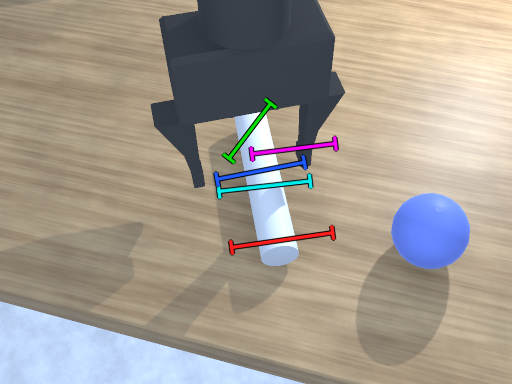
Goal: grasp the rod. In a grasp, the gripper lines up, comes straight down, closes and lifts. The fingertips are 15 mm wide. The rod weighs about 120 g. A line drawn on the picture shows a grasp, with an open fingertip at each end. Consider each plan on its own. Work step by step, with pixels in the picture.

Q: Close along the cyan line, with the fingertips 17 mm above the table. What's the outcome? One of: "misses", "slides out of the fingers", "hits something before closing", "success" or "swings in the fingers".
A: Open fingertips: (219, 191) and (310, 181)
Way in: clear.
The fingers overlap it by 15 mm from their tips.
Width at the pads: 31 mm
Once gripped, the pads press on it about 5° from head-on.
Weight: about 120 g
Center of mass: (264, 180), 7 mm horizontally from the middle of where it's gripped
The pads can hold that.
Answer: success

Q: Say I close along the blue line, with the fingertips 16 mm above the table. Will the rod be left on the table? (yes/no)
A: Open fingertips: (217, 179) and (304, 162)
Way in: clear.
The fingers overlap it by 16 mm from their tips.
Width at the pads: 32 mm
Once gripped, the pads press on it about 5° from head-on.
Weight: about 120 g
Center of mass: (264, 180), 13 mm horizontally from the middle of where it's gripped
The pads can hold that.
Answer: no
